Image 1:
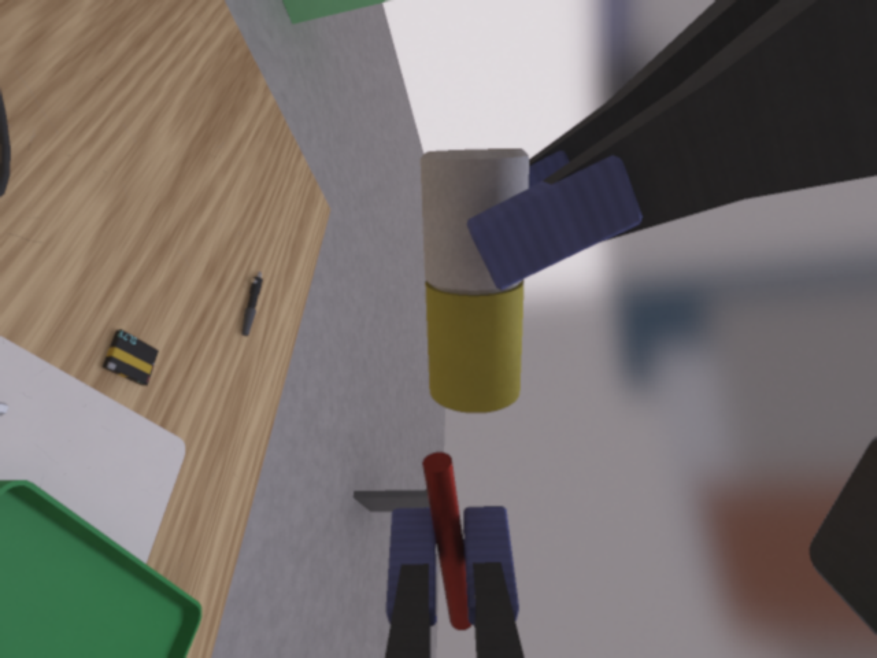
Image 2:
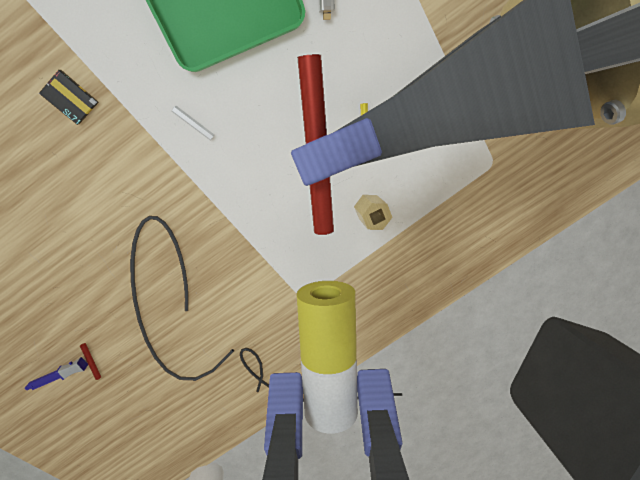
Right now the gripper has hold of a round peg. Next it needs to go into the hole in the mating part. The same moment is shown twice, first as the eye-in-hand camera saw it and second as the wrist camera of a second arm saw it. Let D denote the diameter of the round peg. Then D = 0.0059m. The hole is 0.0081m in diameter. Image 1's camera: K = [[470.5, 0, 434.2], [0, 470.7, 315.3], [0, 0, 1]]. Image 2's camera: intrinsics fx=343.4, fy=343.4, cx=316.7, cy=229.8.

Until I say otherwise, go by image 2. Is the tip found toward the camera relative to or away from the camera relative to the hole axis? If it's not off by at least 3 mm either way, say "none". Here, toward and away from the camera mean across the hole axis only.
away
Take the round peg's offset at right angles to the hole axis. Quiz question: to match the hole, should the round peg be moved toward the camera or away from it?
Toward it
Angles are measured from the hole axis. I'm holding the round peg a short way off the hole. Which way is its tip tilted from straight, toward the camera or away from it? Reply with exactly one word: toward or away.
away
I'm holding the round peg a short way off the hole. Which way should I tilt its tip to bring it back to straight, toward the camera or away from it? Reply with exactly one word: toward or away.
toward
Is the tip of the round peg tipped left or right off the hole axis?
right
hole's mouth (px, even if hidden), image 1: (474, 388)
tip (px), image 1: (437, 461)
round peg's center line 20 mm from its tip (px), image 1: (449, 537)
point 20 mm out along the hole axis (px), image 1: (474, 478)
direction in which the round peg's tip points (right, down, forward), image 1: [-0.13, -0.91, -0.39]
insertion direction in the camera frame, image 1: [-0.03, -0.93, -0.35]
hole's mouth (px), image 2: (325, 292)
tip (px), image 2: (324, 231)
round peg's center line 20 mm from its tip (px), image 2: (318, 161)
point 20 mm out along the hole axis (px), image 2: (322, 222)
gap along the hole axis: 15.7 mm
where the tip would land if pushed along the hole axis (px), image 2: (326, 281)
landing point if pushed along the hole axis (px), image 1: (434, 390)
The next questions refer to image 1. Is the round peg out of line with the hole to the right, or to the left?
left
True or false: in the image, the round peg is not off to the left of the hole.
False
